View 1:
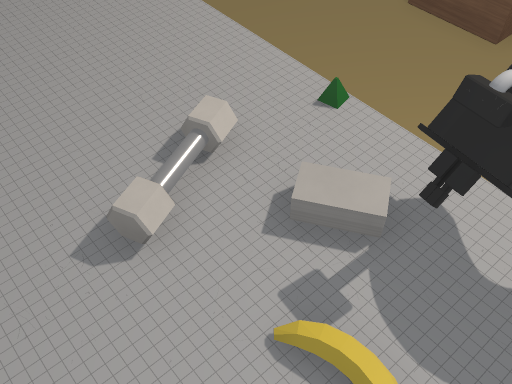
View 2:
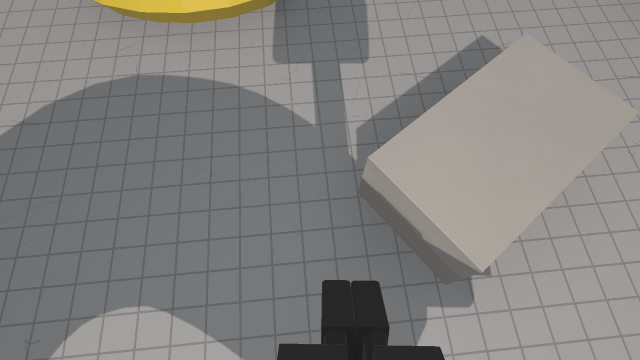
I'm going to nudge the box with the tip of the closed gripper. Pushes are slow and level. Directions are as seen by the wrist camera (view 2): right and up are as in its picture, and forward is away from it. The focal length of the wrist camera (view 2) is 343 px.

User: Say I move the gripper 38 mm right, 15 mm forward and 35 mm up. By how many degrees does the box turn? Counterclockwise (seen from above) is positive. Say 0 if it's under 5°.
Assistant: 0
